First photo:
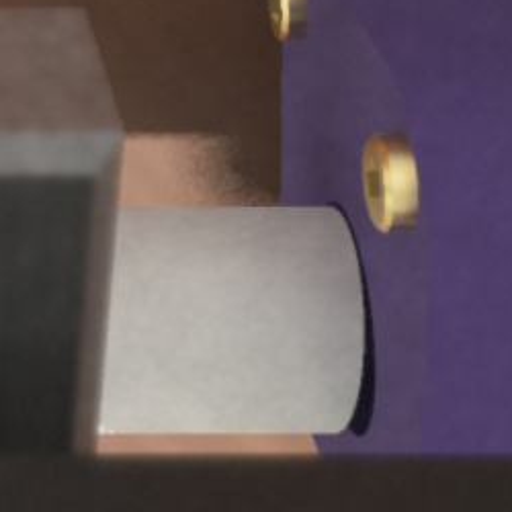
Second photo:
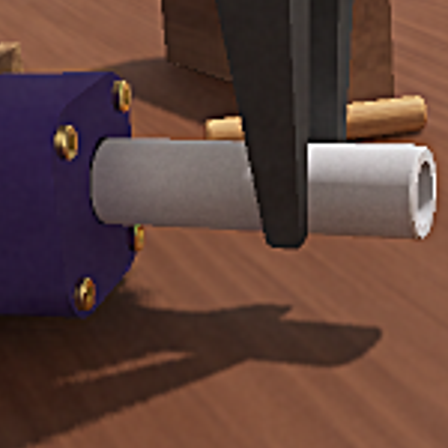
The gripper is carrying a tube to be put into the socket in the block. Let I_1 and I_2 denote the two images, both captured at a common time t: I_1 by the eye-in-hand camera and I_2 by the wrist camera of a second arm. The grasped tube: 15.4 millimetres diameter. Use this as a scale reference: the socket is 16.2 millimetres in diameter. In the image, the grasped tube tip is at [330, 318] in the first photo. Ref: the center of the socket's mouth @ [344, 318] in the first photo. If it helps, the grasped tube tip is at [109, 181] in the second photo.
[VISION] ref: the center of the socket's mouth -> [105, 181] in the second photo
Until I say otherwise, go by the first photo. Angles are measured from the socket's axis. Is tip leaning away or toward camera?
away
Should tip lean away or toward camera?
toward
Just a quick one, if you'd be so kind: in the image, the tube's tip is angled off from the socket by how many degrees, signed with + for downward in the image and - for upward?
+5°
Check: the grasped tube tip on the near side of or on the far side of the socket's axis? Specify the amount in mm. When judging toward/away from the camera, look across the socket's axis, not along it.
0 mm
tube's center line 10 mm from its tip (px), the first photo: [184, 318]
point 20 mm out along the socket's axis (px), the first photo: [52, 342]
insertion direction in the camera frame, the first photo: [0.99, -0.09, -0.05]
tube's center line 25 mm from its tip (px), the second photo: [240, 186]
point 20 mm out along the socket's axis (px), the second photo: [211, 181]
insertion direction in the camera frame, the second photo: [-0.94, -0.02, 0.35]
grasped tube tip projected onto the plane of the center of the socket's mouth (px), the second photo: [104, 181]
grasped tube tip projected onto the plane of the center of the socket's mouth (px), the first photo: [344, 317]
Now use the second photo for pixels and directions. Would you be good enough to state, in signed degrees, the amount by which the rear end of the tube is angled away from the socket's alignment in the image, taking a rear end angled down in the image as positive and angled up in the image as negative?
+2°
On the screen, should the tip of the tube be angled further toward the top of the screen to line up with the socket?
No
